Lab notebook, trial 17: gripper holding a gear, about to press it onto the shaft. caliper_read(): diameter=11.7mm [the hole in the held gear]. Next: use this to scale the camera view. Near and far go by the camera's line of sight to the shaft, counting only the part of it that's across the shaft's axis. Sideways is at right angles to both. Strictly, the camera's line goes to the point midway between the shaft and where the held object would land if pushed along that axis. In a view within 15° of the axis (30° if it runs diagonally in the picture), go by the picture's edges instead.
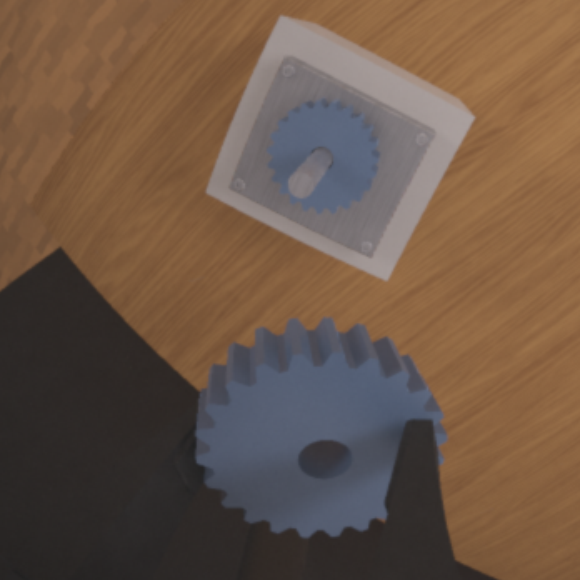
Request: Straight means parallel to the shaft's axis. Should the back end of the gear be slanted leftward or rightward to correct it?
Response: It should be slanted leftward.

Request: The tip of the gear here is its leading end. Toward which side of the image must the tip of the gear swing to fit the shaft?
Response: Right

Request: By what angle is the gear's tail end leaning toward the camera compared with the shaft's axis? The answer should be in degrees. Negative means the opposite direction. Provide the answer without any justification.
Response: 8

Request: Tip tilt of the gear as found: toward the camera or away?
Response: As found, the tip is tilted 8° away from the camera.

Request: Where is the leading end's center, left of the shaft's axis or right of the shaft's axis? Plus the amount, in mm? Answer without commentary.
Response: 30.5 mm right

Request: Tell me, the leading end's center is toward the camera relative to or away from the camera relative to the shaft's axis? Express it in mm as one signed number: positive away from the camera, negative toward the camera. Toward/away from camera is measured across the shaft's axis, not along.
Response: 16.6

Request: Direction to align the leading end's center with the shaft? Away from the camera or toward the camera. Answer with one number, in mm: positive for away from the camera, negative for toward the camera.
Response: -16.6

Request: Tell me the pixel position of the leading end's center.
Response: (316, 419)

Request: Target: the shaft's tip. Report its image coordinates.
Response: (300, 185)

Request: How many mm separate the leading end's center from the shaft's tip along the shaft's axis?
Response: 95.2 mm

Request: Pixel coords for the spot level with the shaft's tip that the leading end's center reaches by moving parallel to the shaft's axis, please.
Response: (353, 255)

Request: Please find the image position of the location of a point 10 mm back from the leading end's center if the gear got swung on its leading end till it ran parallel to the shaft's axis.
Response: (310, 449)
